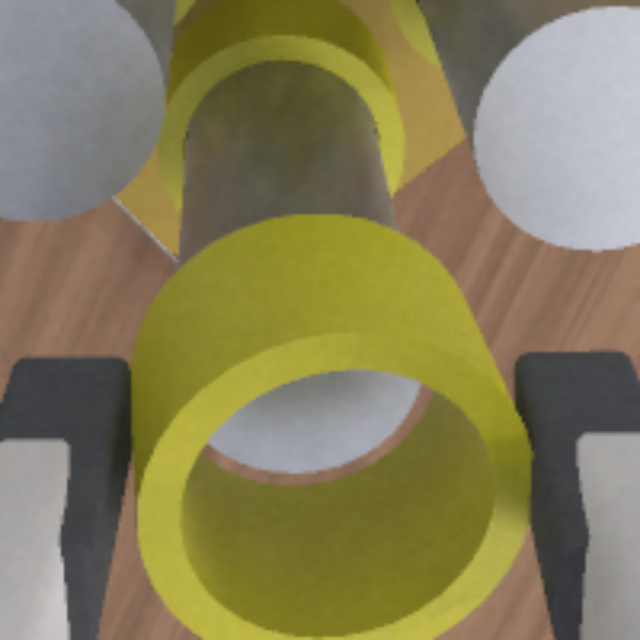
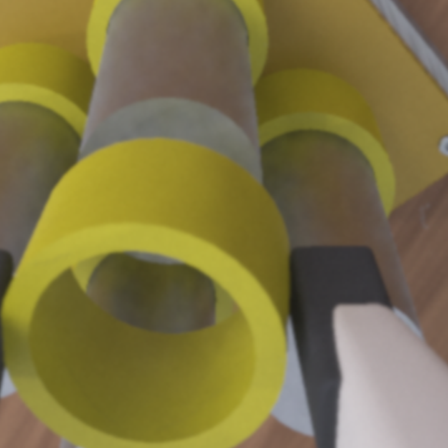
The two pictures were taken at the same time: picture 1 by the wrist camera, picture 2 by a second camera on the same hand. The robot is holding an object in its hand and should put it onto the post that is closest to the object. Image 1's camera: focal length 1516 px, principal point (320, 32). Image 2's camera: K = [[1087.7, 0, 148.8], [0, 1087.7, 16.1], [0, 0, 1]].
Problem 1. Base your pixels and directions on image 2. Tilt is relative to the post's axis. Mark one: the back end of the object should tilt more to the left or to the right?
right
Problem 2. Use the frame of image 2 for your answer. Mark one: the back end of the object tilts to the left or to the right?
left
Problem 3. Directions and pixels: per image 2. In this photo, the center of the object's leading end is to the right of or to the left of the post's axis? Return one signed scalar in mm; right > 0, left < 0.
-0.1
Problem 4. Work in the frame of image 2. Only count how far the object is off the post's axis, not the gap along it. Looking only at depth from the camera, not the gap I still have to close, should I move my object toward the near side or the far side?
Toward the near side.
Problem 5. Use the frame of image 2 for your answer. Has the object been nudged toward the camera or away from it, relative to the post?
Away from it
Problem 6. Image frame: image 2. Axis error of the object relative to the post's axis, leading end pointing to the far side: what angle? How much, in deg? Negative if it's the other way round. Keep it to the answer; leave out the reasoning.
0
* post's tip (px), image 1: (297, 366)
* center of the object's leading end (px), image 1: (305, 369)
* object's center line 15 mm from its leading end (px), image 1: (330, 470)
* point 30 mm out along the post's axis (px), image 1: (313, 579)
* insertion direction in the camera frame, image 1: [-0.05, -0.34, 0.94]
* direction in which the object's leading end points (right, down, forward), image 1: [-0.14, -0.34, 0.93]
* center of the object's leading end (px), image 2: (163, 249)
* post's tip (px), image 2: (168, 183)
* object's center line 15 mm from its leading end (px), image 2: (146, 322)
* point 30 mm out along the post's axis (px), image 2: (160, 323)
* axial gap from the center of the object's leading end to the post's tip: 8.2 mm
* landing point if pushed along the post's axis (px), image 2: (165, 216)
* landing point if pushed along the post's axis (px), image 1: (301, 321)
